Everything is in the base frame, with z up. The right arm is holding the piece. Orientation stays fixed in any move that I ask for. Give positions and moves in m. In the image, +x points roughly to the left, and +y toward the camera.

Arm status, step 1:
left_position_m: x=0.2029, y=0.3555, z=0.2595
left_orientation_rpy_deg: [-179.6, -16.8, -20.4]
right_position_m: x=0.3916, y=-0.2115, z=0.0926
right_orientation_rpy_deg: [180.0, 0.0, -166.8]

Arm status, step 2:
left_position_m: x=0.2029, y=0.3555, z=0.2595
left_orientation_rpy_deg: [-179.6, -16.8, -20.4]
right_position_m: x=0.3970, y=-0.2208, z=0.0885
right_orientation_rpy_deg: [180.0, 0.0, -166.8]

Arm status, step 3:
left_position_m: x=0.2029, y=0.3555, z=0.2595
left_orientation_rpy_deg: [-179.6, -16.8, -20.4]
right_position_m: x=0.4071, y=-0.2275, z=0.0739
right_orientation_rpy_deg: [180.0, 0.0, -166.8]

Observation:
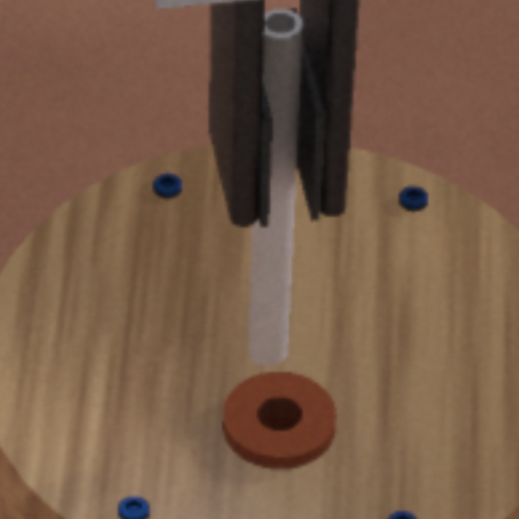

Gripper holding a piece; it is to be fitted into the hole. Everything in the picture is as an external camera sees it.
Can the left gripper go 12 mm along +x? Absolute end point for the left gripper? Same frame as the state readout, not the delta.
x=0.2149, y=0.3555, z=0.2595
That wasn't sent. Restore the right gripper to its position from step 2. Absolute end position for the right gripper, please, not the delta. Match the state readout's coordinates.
x=0.3970, y=-0.2208, z=0.0885
